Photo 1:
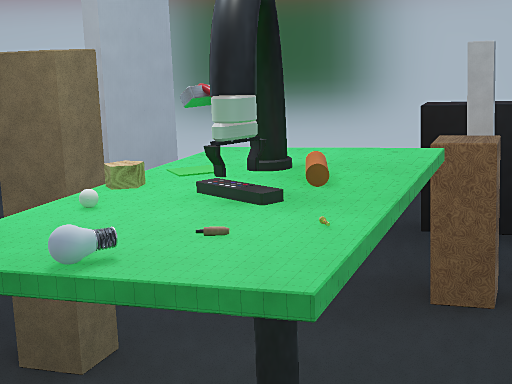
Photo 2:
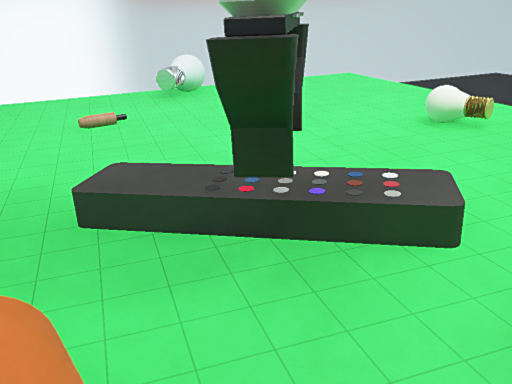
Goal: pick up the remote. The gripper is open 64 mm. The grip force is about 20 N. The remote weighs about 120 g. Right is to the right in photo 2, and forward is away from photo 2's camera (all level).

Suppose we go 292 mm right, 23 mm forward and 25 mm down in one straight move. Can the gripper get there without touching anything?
No
